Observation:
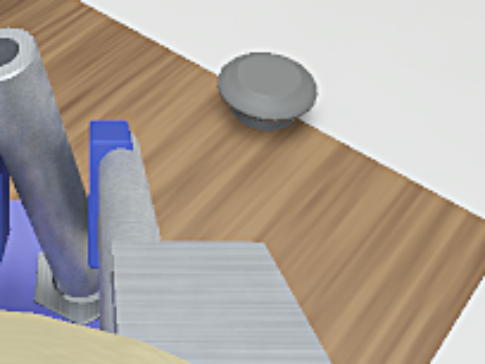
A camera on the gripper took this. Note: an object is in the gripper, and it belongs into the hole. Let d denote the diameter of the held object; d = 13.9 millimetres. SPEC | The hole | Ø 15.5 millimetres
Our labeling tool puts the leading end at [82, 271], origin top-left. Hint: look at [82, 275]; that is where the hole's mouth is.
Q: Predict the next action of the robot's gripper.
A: Swing the object's top 10° right and 3° away from the camera, pivoting on its leading end. Shift the object 2 mm away from the camera. Then push it straight in.
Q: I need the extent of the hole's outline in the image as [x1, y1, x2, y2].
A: [52, 249, 113, 302]
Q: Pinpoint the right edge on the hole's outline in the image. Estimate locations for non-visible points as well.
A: [113, 273]
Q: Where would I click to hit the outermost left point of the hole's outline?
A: [51, 277]
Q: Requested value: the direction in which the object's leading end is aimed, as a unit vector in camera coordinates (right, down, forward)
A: [0.19, 0.73, 0.66]
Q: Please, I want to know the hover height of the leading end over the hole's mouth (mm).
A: 5
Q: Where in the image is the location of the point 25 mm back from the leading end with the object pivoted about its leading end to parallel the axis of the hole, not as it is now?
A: [79, 205]
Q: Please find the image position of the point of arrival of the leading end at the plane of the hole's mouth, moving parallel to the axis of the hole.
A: [83, 282]
